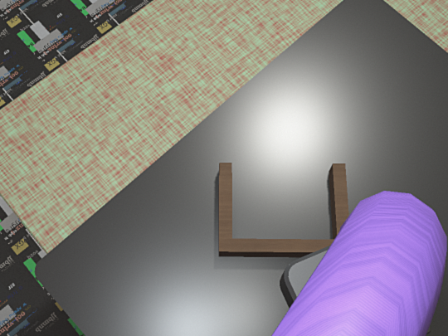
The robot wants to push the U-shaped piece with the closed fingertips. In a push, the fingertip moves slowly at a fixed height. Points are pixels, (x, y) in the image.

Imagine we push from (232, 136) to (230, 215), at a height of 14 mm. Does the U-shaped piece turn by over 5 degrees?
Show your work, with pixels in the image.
In the image, it goes mostly down.
The center of mass is at (282, 223).
The push's line passes left of the center of mass.
Pushing down, left of the center of mass, turns it counterclockwise.
Answer: Yes.
